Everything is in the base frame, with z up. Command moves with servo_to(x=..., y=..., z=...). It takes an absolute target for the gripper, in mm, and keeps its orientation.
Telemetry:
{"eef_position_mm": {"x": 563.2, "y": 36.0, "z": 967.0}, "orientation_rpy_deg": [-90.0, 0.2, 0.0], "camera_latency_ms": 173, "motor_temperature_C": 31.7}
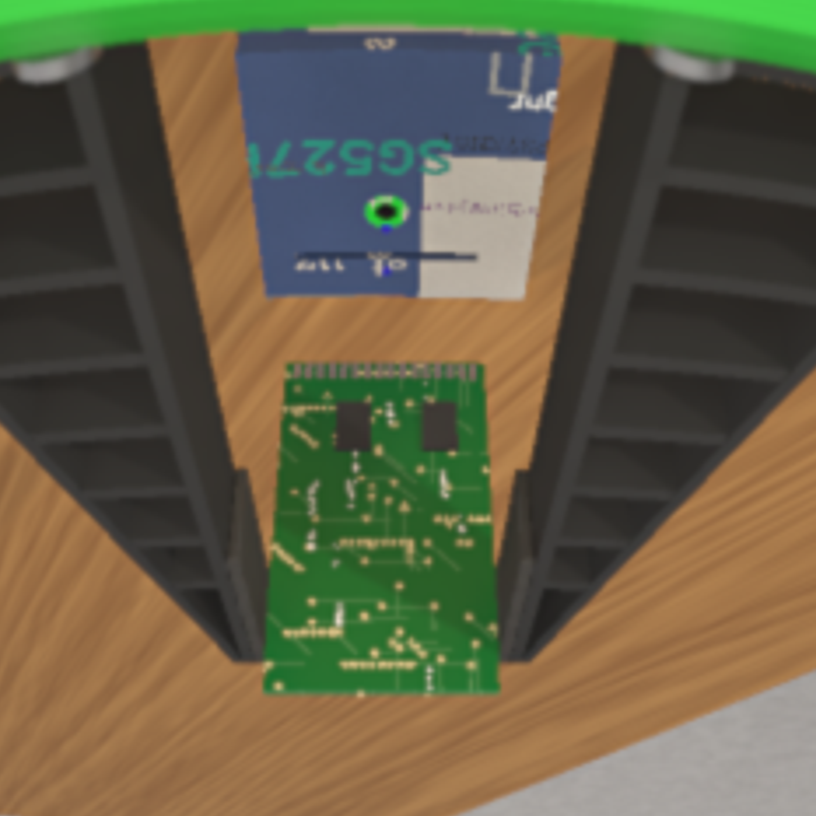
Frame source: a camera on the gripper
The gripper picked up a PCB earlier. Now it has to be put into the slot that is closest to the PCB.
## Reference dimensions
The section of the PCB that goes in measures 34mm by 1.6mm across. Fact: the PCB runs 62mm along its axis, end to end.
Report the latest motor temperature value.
31.7 C
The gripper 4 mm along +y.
servo_to(x=563.2, y=40.0, z=967.0)
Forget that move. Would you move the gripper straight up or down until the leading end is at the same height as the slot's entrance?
servo_to(x=563.2, y=36.0, z=938.6)
